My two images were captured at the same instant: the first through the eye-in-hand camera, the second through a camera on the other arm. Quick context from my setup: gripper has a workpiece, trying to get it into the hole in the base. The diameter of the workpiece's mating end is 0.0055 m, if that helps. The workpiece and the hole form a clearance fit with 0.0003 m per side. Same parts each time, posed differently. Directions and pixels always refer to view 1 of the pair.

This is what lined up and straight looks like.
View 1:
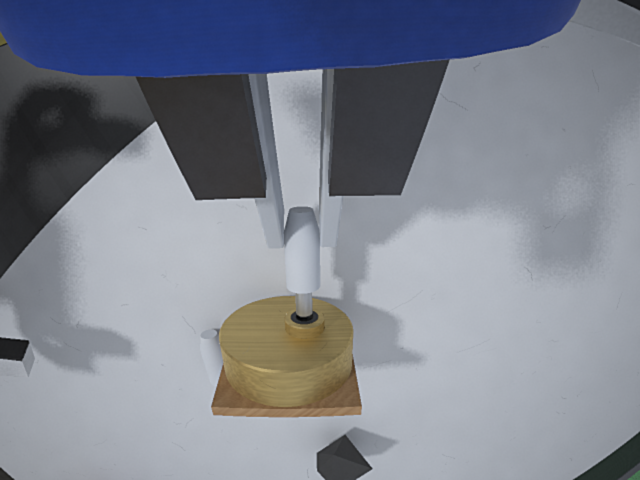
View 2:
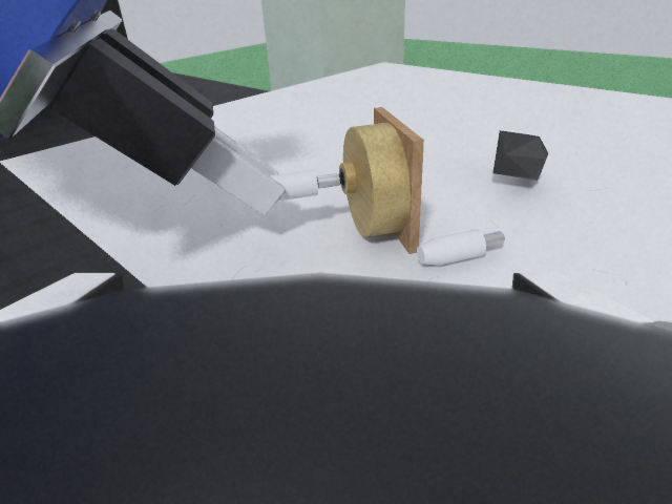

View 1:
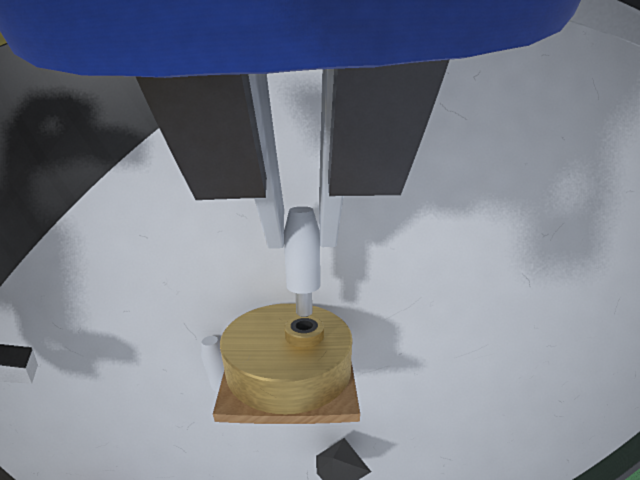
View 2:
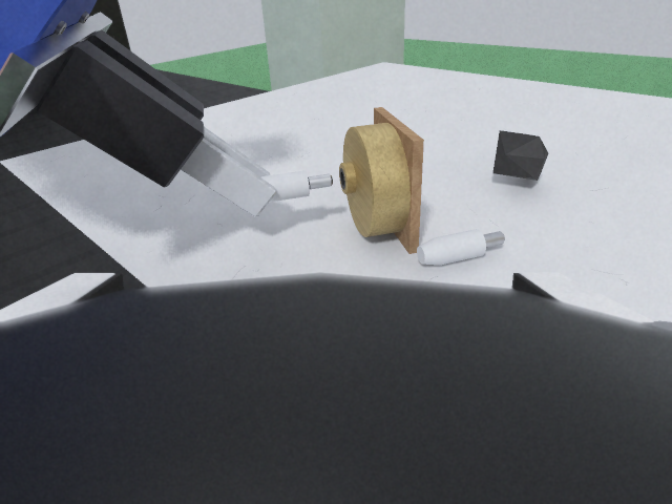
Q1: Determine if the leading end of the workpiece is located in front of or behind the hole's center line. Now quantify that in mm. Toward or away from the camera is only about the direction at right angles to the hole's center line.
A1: 0.1 mm in front
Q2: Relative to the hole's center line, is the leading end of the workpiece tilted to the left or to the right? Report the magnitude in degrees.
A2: 0°
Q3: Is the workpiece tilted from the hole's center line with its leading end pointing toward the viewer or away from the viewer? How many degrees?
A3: 0°

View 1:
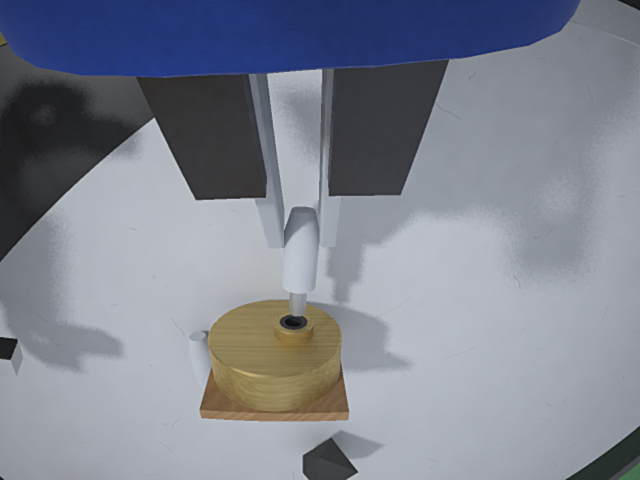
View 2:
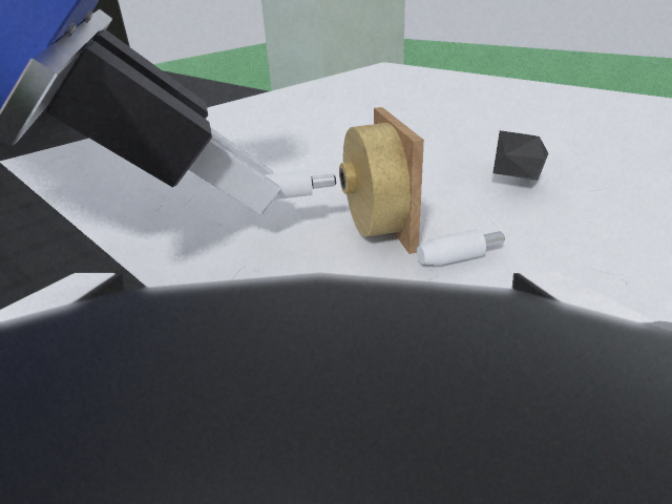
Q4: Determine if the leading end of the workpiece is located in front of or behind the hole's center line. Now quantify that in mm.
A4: 0.5 mm behind
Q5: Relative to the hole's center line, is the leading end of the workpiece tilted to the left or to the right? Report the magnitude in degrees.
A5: 3° left
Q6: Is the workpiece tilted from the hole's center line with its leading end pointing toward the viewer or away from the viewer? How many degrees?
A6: 0°
